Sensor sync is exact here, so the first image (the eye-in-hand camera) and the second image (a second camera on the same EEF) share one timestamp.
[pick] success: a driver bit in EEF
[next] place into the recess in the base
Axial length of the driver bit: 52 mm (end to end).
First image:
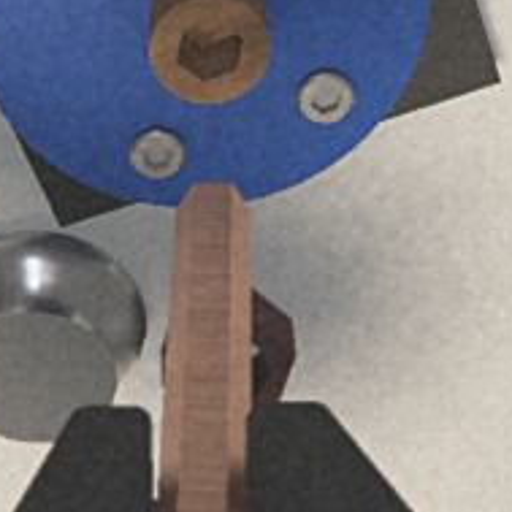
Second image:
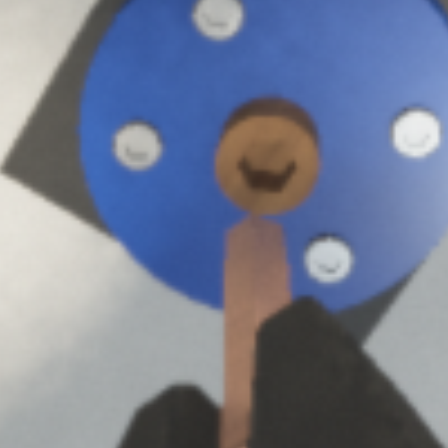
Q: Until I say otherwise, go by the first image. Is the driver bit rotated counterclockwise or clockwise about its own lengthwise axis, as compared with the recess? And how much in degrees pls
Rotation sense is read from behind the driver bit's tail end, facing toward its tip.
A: Clockwise, 20°

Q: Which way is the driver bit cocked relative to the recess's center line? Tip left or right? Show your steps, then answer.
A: Tip at (212, 208)
30 mm back along its center line: (206, 401)
If it were straight, that would be at (223, 410)
The difference has a component of 16.5 px left
At about 12.67 px/mm, that's 16.5 / 12.67 = 1.3 mm
Its tail end leans asin(1.3 / 30) = 2° that way, so its tip points right
Answer: Right

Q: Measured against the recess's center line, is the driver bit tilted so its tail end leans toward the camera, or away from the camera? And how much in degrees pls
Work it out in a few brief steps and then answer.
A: Tip at (212, 208)
30 mm back along its center line: (206, 401)
If it were straight, that would be at (223, 410)
The difference has a component of 9.2 px toward the camera
At about 9.85 px/mm, that's 9.2 / 9.85 = 0.9 mm
Its tail end leans asin(0.9 / 30) = 2° that way, so its tip points away from the camera
Answer: Toward, 2°

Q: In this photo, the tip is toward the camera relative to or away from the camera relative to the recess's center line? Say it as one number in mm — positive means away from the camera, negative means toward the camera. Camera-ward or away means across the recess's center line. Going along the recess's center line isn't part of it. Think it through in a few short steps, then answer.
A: The first image: tip at (212, 208), recess at (209, 50)
The second image: tip at (256, 242), recess at (266, 166)
Let g be the gap along the axis, d the offset away from the first image's camera, and s the offset to the right in the first image
s ≈ -0.5 mm
In the first image it looks 14.5 mm out along the axis: 0.46 g + 0.89 d = 14.5
In the second image it looks 8.1 mm out along the axis: 0.3 g - 0.65 d + 0.7 s = 8.1
Solving: g = 29.9 mm, d = 0.8 mm
Answer: 0.8

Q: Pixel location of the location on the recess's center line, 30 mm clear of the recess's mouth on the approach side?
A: (218, 201)

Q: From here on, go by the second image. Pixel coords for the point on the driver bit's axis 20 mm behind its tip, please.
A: (258, 313)

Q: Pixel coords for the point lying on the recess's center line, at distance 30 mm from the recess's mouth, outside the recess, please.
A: (256, 250)

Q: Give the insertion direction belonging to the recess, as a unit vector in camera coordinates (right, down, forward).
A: [0.15, -0.36, 0.92]

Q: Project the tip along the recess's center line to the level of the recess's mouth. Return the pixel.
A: (266, 159)

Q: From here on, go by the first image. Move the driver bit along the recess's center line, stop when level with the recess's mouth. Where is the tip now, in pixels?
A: (204, 57)
